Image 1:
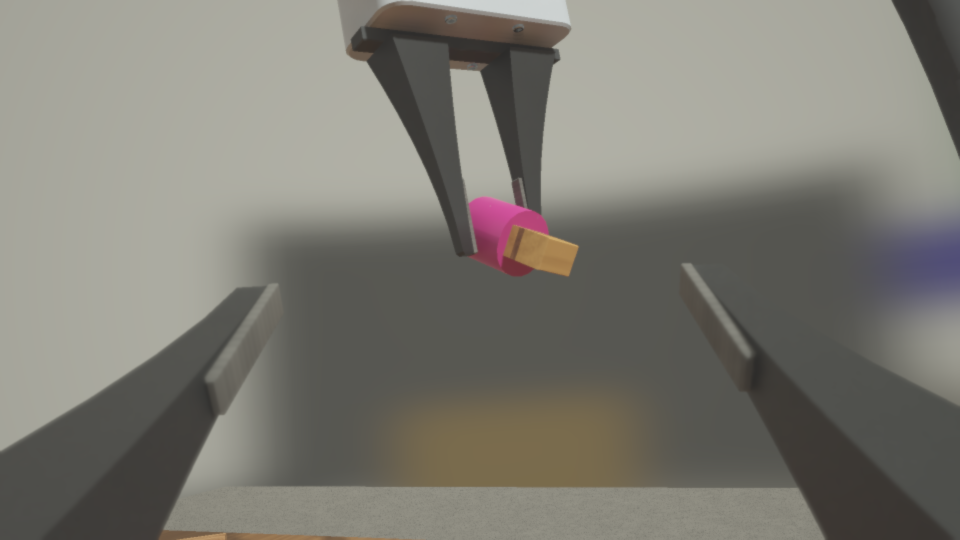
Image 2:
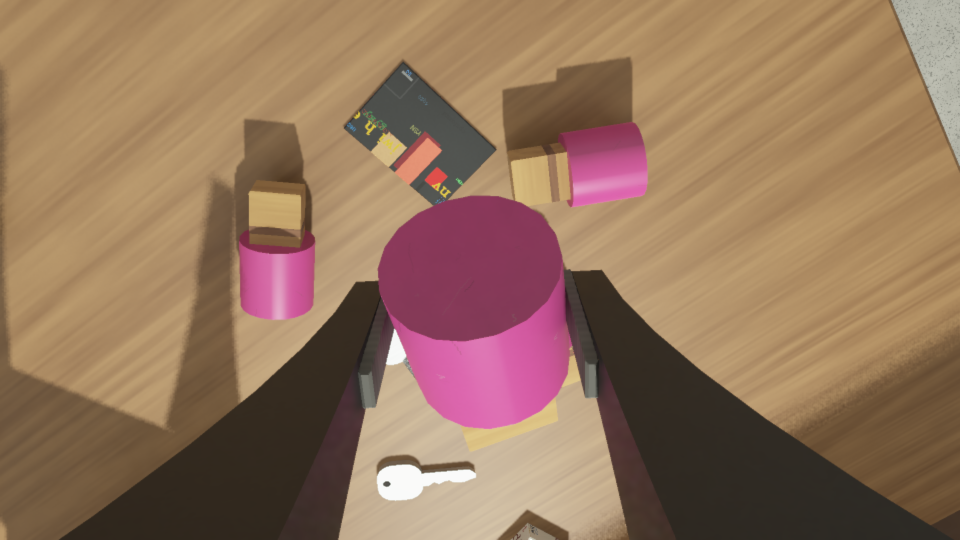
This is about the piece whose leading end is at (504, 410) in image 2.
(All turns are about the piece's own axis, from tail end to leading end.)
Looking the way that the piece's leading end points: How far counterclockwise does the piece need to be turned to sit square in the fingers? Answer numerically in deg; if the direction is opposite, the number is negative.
-16
